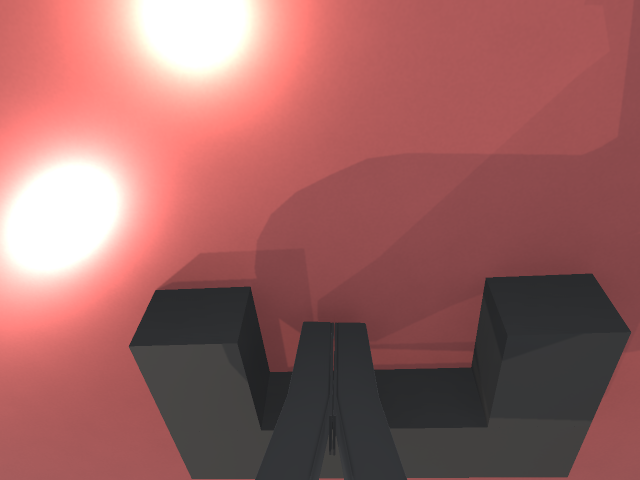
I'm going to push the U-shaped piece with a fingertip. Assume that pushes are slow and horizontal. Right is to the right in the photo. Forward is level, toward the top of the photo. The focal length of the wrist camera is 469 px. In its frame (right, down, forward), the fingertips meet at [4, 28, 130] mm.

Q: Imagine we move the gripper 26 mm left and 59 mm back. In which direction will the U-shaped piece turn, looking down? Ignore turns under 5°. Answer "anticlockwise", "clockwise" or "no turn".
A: anticlockwise

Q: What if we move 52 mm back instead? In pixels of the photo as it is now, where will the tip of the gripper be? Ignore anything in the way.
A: [331, 446]

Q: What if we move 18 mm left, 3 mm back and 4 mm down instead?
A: [270, 337]
